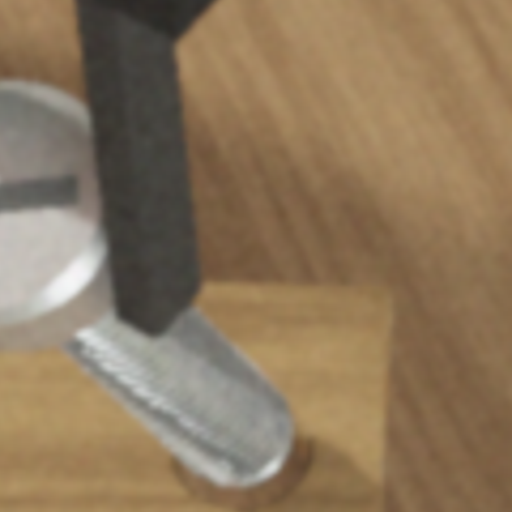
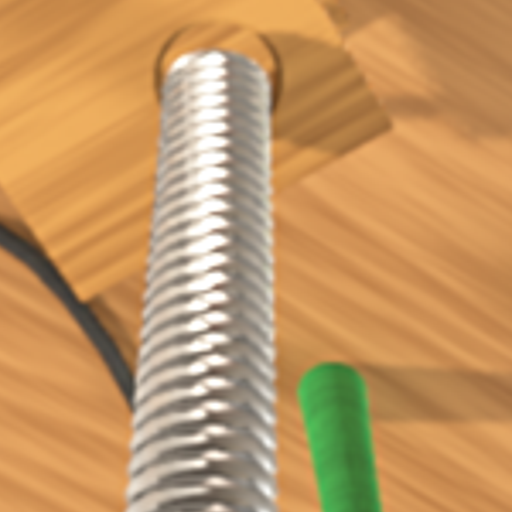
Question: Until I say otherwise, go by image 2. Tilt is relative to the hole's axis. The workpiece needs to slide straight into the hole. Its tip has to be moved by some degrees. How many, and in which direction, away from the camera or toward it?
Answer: 22 degrees, away from the camera.
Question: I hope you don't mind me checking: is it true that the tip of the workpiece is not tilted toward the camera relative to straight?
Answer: No
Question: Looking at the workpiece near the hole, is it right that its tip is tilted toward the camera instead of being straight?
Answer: Yes
